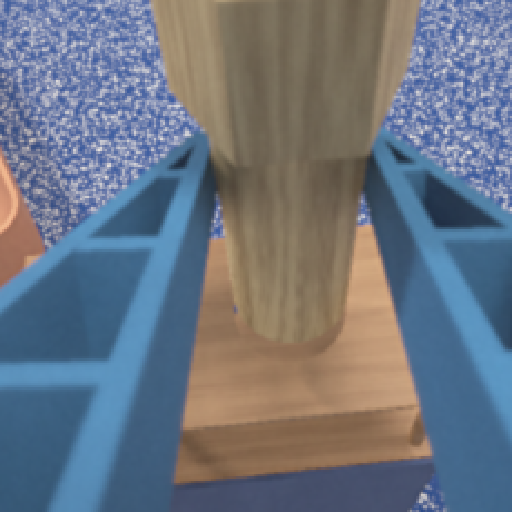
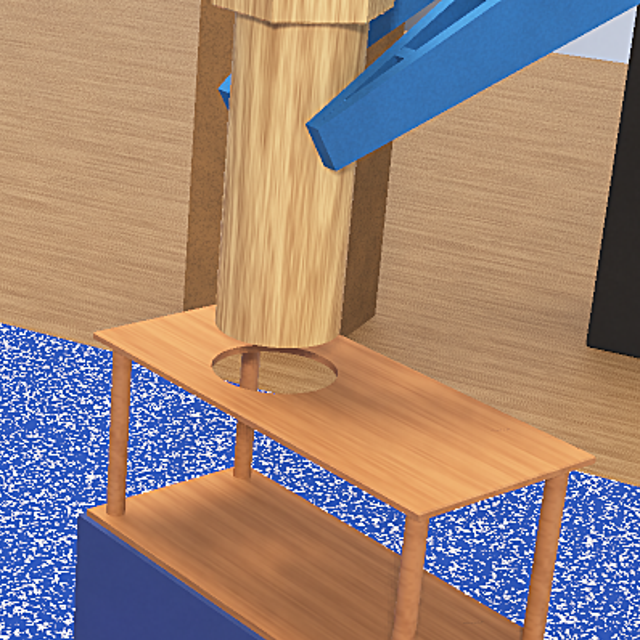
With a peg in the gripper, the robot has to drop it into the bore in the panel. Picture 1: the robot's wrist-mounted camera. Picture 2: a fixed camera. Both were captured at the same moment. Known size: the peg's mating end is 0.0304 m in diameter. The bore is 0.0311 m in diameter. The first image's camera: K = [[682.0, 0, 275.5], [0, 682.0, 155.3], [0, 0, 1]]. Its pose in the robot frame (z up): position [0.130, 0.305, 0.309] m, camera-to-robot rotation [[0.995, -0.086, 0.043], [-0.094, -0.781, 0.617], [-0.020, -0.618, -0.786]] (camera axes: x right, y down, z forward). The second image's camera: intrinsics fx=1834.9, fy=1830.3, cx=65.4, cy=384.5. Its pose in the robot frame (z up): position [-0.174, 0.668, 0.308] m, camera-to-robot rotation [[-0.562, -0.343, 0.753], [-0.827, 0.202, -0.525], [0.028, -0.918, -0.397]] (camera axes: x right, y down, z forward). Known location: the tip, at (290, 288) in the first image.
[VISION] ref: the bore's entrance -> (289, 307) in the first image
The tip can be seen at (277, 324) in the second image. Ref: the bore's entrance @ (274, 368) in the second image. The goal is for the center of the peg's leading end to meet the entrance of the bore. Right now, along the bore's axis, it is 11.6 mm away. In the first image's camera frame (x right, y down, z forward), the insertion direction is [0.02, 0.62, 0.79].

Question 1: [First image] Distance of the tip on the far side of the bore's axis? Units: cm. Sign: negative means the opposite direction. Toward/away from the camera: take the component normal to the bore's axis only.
0.00
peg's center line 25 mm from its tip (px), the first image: (290, 238)
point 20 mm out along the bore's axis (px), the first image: (289, 272)
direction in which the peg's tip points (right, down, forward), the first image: [0.02, 0.62, 0.79]
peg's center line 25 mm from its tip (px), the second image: (285, 227)
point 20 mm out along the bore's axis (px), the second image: (280, 292)
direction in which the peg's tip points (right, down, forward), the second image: [-0.03, 0.92, 0.40]
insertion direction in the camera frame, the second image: [-0.03, 0.92, 0.40]
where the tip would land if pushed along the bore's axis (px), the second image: (274, 368)
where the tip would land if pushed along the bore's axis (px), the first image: (290, 307)
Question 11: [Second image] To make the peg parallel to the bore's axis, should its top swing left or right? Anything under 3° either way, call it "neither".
neither
